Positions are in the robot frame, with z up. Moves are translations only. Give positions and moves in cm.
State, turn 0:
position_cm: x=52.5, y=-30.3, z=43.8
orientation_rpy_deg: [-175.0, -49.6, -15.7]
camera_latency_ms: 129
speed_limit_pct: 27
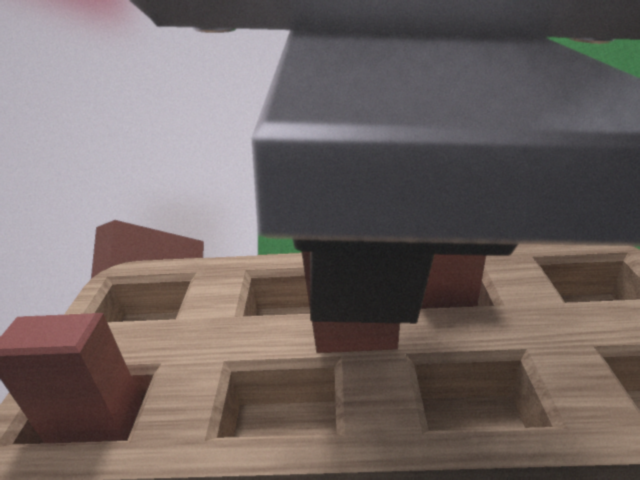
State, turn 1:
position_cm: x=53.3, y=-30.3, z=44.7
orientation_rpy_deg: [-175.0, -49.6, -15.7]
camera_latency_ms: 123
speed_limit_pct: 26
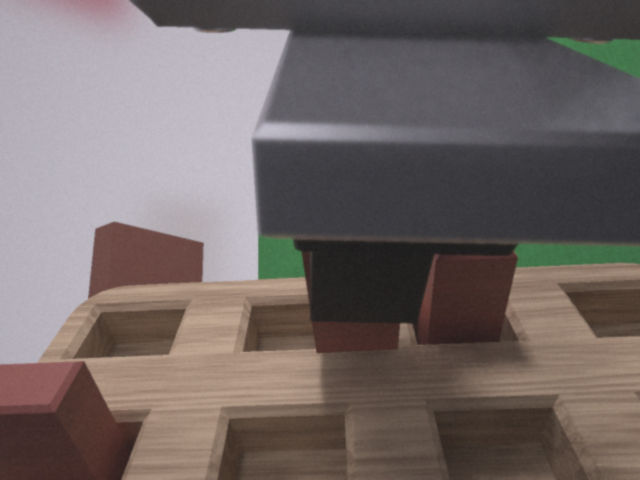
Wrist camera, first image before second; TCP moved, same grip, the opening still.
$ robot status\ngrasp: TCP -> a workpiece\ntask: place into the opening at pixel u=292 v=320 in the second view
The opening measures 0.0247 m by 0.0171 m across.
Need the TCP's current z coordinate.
44.7
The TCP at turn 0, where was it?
x=52.5, y=-30.3, z=43.8
